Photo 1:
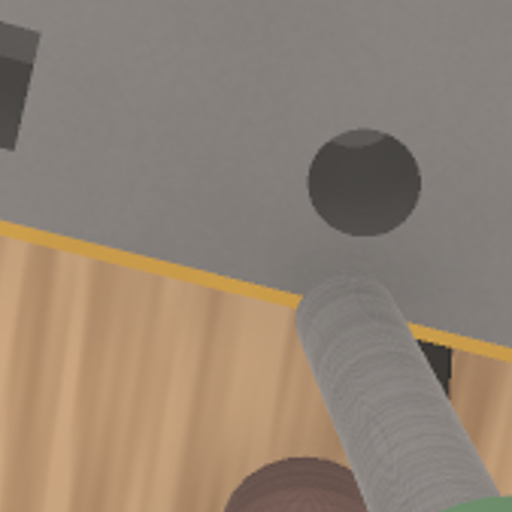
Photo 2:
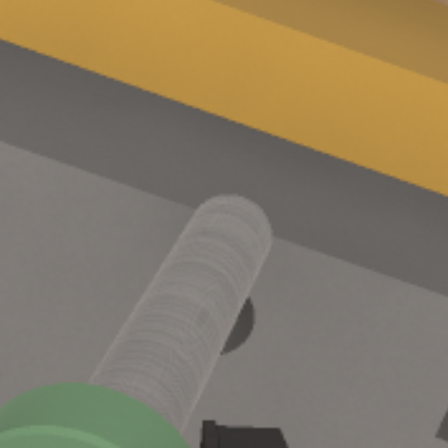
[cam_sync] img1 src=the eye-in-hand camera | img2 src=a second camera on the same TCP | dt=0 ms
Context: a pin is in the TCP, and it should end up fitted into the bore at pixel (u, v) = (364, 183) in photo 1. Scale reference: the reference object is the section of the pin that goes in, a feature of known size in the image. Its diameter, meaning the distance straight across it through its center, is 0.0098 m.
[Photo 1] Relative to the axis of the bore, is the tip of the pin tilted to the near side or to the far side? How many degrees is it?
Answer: Near side, 1 degree
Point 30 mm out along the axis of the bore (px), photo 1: [378, 291]
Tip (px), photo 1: [346, 319]
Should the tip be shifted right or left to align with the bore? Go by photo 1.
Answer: Right
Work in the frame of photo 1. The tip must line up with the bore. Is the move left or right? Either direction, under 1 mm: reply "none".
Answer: Right
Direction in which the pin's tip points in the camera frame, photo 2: [0.22, -0.38, 0.90]
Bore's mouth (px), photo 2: [210, 315]
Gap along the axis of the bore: 4 mm
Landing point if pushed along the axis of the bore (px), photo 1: [345, 306]
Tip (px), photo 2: [231, 233]
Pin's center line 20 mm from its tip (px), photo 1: [384, 399]
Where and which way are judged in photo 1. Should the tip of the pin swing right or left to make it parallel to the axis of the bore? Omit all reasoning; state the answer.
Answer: Right
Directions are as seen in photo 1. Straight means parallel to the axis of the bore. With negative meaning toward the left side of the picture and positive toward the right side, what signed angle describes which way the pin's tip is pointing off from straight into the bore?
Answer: -8°
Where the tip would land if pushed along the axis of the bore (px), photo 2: [232, 222]
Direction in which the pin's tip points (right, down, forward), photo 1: [-0.30, -0.38, 0.87]
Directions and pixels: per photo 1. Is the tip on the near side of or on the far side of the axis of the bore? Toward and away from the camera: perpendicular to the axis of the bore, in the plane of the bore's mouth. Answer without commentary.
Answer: Far side
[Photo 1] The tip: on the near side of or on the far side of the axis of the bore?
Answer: Far side
